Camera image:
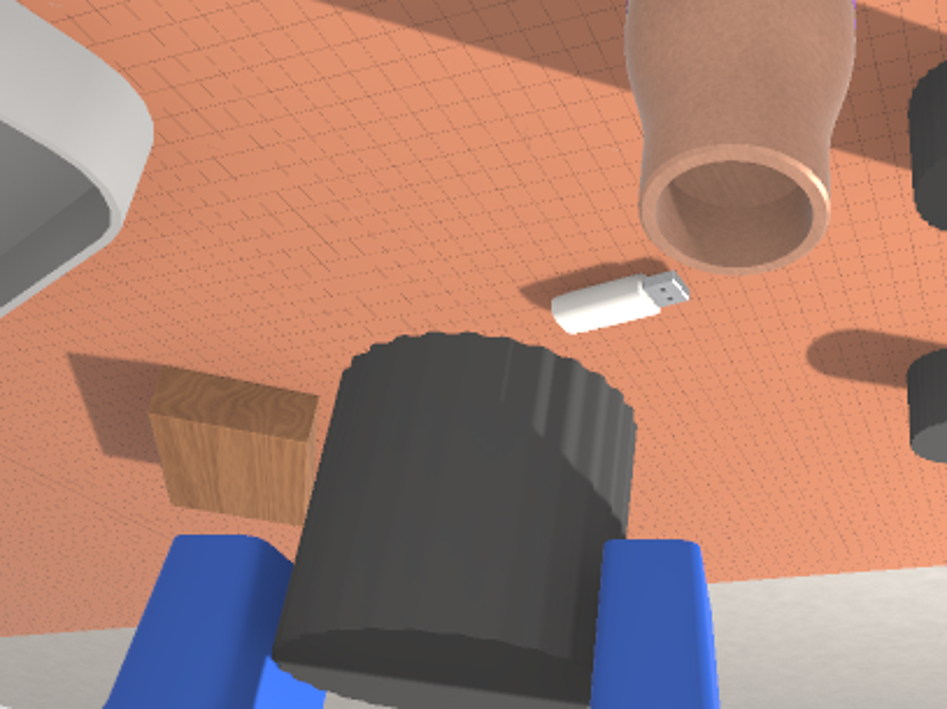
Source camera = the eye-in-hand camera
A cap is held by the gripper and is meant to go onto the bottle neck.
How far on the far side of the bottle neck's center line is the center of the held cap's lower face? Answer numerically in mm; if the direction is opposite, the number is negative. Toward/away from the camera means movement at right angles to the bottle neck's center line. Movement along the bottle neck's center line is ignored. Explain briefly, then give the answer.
Leading end at [492, 414], bottle neck at [734, 217]
Gap along the axis ≈ 36.1 mm
Pushed straight on, it lands at [528, 177]
Its miss has a component of 15.2 px to the near side
Scale that way ≈ 5.07 px/mm
Offset = 15.2 / 5.07 = 3.0 mm
Answer: -3.0
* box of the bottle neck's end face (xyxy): [642, 150, 826, 275]
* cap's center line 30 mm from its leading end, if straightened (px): [453, 667]
